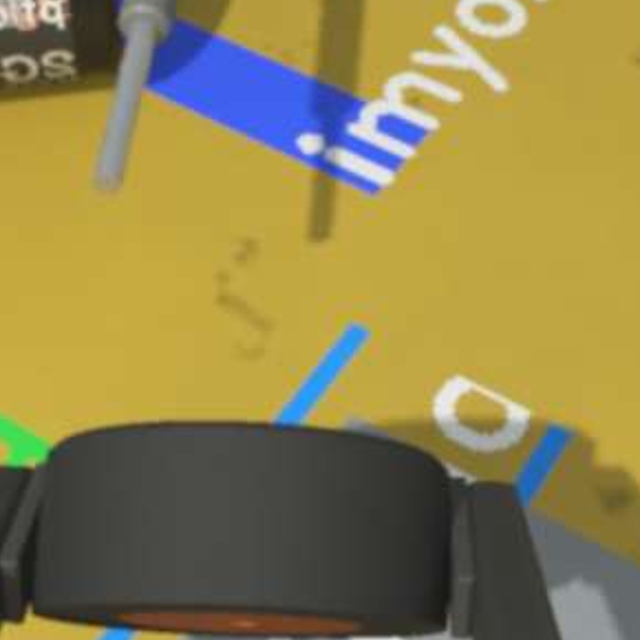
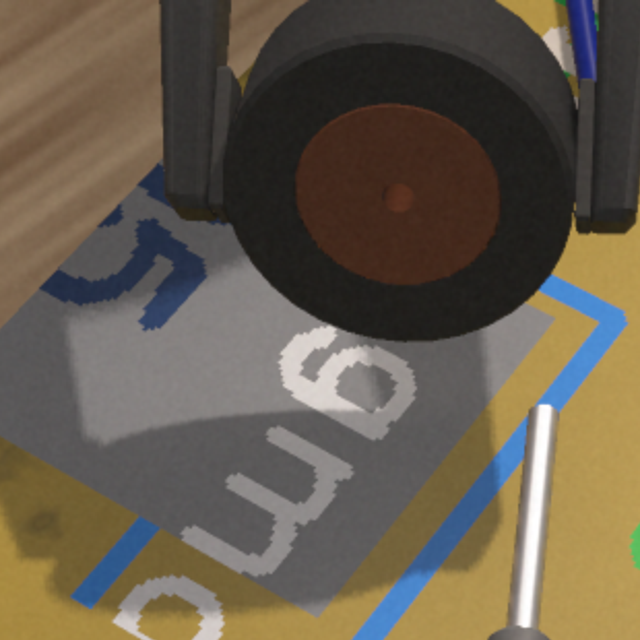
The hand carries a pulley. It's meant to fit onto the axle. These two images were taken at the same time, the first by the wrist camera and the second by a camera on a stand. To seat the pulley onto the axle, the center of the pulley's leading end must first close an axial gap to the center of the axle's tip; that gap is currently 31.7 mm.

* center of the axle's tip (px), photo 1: (106, 185)
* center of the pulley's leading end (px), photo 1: (250, 462)
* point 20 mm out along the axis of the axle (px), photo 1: (73, 326)
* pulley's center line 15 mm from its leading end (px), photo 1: (241, 615)
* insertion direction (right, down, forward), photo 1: [0.06, -0.77, 0.63]
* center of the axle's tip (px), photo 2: (543, 413)
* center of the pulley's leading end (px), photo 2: (398, 197)
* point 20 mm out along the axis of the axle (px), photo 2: (559, 261)
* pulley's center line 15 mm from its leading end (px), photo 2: (411, 135)
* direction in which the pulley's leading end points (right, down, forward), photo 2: [-0.01, 0.59, -0.80]
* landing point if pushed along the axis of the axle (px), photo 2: (363, 430)
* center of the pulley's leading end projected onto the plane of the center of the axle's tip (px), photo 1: (280, 226)

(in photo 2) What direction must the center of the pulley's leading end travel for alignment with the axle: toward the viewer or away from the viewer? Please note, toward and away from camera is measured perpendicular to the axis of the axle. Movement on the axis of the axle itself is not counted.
toward

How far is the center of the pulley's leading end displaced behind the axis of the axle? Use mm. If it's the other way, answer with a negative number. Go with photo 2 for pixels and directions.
8

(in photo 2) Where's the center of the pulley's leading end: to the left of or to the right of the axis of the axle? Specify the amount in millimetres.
left, 19 mm

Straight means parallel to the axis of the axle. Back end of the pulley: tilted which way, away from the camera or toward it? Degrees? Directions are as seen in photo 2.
Away from the camera, 21.7°

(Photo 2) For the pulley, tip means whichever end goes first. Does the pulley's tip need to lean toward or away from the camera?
It needs to lean away from the camera.
